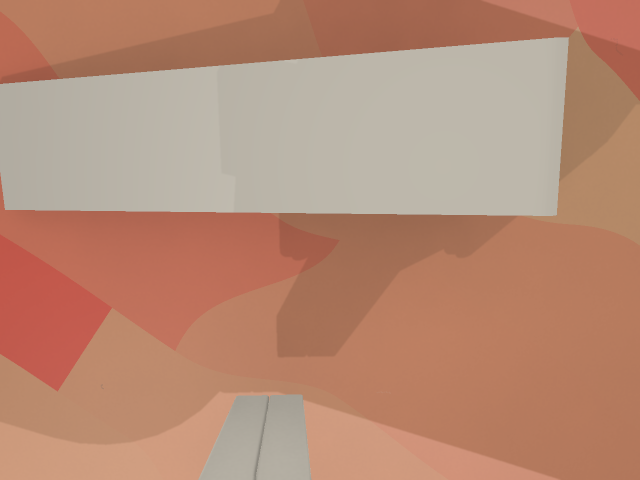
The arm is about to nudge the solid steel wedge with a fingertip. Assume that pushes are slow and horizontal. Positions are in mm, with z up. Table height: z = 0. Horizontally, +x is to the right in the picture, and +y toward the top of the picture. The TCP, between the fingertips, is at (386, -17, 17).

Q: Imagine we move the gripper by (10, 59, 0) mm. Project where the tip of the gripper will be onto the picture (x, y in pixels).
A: (315, 154)

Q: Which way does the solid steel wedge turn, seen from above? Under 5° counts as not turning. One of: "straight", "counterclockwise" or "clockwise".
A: straight

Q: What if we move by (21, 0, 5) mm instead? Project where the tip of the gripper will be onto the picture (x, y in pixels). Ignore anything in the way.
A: (364, 430)
